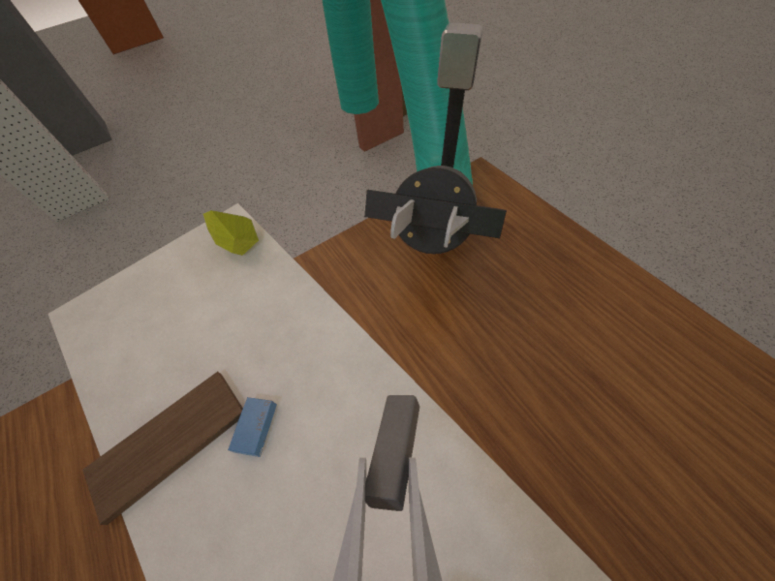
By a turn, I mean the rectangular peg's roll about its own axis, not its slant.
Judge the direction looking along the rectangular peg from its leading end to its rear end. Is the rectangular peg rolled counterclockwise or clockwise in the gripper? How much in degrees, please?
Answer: clockwise, 17.0 deg
